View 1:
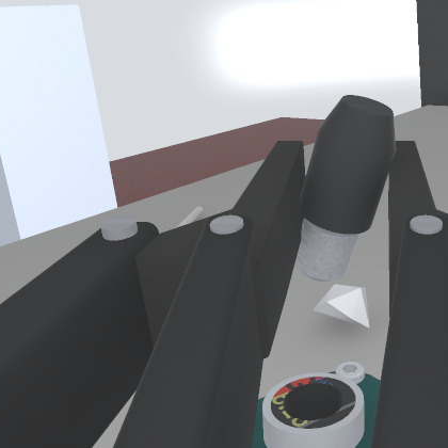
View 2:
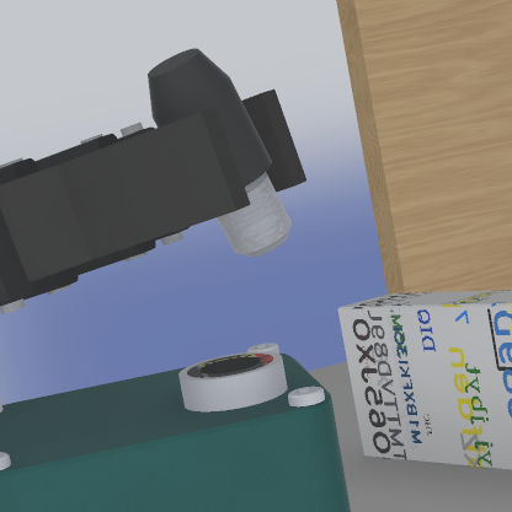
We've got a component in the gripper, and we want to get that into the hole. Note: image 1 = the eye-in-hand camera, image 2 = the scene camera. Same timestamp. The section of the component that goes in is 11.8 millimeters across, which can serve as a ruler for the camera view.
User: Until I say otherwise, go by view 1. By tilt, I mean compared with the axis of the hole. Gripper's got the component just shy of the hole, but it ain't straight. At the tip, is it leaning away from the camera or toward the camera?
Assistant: Away
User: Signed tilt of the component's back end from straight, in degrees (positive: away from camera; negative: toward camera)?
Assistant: -12°
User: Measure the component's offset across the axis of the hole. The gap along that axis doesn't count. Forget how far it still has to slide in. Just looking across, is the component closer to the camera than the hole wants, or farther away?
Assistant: farther away
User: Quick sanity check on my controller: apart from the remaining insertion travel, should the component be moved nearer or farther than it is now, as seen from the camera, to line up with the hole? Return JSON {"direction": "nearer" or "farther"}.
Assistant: {"direction": "nearer"}
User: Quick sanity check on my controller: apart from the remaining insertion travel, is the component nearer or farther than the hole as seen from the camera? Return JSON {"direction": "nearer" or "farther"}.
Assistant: {"direction": "farther"}
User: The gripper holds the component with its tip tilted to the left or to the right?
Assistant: The tip is tilted to the left.
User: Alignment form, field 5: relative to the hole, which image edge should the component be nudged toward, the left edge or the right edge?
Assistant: Left edge
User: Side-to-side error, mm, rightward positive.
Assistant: 1.7 mm
